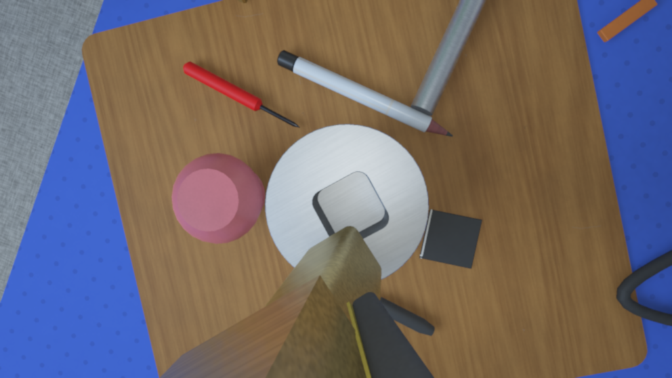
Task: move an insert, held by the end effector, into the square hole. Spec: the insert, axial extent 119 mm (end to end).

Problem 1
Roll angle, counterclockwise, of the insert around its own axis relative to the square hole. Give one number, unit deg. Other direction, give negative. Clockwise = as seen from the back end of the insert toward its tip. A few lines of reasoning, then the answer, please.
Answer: Across its tip, its midline runs from [329, 239] to [358, 284]
Matched to the square hole, that would run from [330, 238] to [356, 285]
So it's rolled about 4° counterclockwise
Answer: 4
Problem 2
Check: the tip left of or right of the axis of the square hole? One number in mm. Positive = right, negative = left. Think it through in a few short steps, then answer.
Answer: Tip at [343, 261], square hole at [350, 209]
Gap along the axis ≈ 11.7 mm
Pushed straight in, it lands at [344, 255]
Its miss has a component of 5.5 px left
Scale that way ≈ 2.13 px/mm
Offset = 5.5 / 2.13 = 2.6 mm
Answer: -2.6
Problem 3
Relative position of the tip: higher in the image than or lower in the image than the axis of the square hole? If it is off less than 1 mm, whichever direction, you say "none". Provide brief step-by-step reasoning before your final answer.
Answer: Tip at [343, 261], square hole at [350, 209]
Gap along the axis ≈ 11.7 mm
Pushed straight in, it lands at [344, 255]
Its miss has a component of 46.0 px down in the image
Scale that way ≈ 2.11 px/mm
Offset = 46.0 / 2.11 = 21.8 mm
Answer: Lower
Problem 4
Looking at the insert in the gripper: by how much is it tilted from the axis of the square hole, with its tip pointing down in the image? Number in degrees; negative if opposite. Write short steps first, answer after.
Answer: Tip at [343, 261]
50 mm back along its center line: [323, 315]
If it were straight, that would be at [338, 302]
The difference has a component of 13.7 px down in the image
At about 3.28 px/mm, that's 13.7 / 3.28 = 4.2 mm
Its back end leans asin(4.2 / 50) = 5° that way, so its tip points up in the image
Answer: -5
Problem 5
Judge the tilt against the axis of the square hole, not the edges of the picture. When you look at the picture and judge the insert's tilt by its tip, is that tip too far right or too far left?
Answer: The tip is too far right.
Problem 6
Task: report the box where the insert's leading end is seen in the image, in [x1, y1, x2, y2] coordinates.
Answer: [307, 225, 381, 297]
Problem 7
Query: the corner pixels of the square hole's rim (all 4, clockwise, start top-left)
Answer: [307, 197], [363, 166], [393, 222], [337, 252]
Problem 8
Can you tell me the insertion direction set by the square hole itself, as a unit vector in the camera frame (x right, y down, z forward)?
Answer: [0.06, -0.04, 1.00]
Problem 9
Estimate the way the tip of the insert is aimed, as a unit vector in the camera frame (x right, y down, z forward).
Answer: [0.14, -0.12, 0.98]
